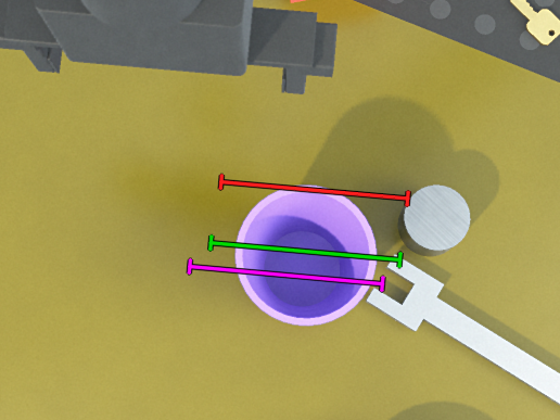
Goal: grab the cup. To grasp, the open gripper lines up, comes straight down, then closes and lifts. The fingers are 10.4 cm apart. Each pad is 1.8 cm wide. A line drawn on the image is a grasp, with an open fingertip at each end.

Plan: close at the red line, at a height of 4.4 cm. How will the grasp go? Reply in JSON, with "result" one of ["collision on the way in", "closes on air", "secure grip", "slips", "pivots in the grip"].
{"result": "slips"}
